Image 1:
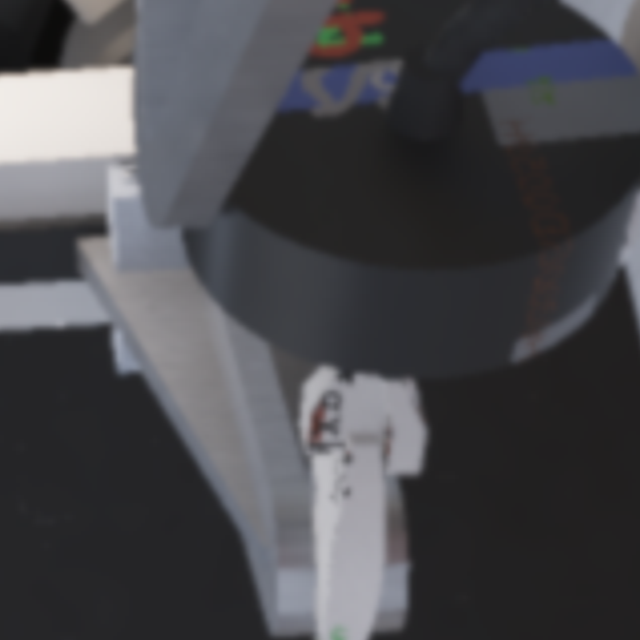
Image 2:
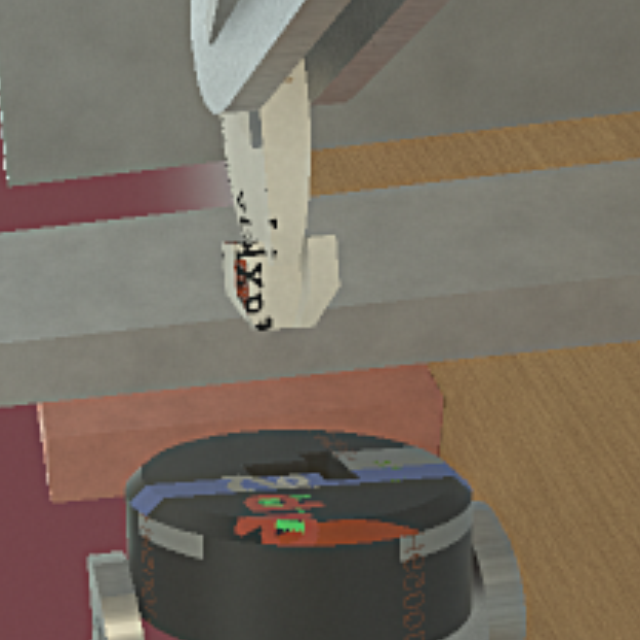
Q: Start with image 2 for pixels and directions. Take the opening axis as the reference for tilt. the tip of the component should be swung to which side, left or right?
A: left
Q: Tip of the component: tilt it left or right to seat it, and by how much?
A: Left by 3°
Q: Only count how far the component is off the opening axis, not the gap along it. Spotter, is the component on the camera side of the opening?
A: Yes
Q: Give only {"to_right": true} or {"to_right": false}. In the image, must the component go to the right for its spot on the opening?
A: {"to_right": true}
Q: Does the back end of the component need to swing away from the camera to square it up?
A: No
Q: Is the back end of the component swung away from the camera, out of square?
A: Yes
